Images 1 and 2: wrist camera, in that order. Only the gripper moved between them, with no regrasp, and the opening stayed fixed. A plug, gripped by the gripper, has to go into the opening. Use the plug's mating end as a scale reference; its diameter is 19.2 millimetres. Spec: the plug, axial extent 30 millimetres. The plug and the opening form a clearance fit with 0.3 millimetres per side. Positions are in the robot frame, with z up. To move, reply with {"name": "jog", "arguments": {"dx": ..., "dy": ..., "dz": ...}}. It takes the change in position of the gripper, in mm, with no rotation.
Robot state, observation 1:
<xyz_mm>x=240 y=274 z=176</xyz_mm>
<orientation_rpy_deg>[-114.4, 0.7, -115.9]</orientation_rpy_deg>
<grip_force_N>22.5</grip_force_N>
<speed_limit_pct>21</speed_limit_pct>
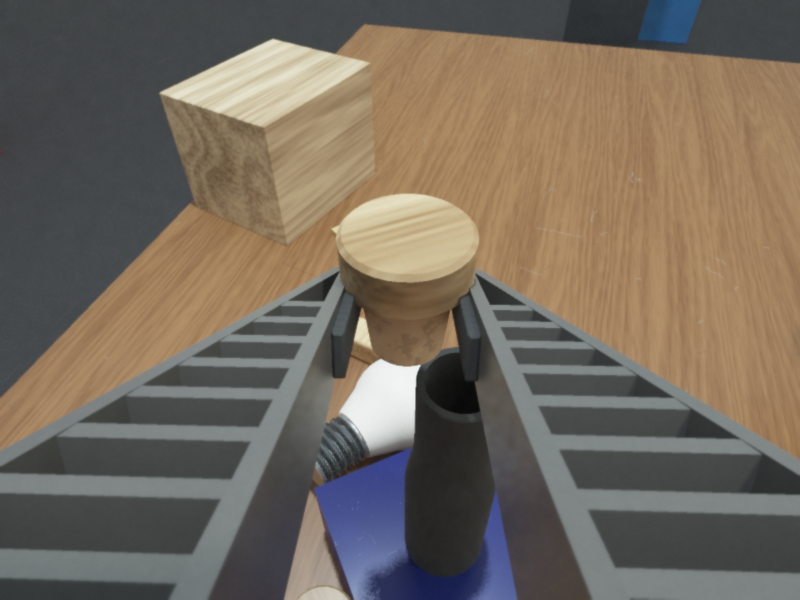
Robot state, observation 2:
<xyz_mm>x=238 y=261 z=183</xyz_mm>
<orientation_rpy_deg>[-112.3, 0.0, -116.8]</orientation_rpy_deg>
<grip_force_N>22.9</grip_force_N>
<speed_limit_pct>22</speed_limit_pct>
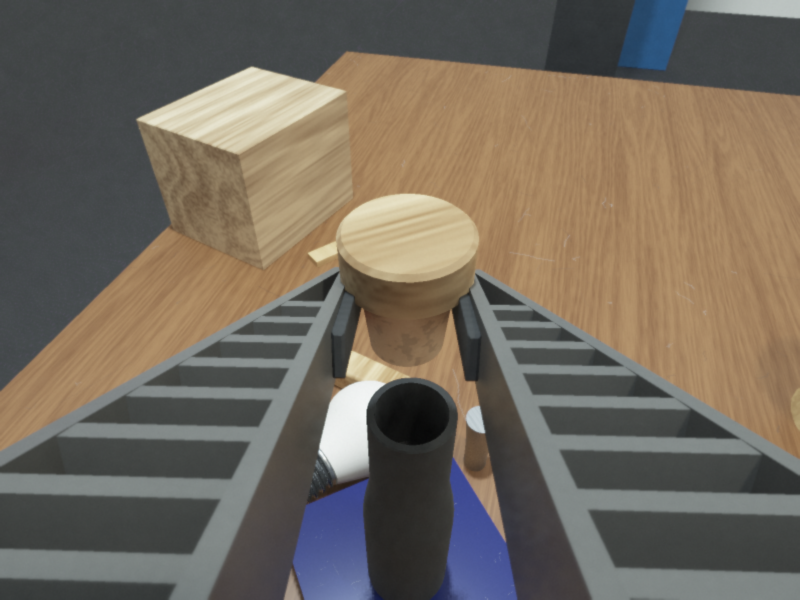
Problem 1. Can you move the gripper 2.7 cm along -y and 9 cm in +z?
{"name": "jog", "arguments": {"dx": 0, "dy": -27, "dz": 90}}
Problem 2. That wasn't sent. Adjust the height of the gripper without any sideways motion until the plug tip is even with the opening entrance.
{"name": "jog", "arguments": {"dx": 0, "dy": 0, "dz": -29}}
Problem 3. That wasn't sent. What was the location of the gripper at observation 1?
x=240 y=274 z=176
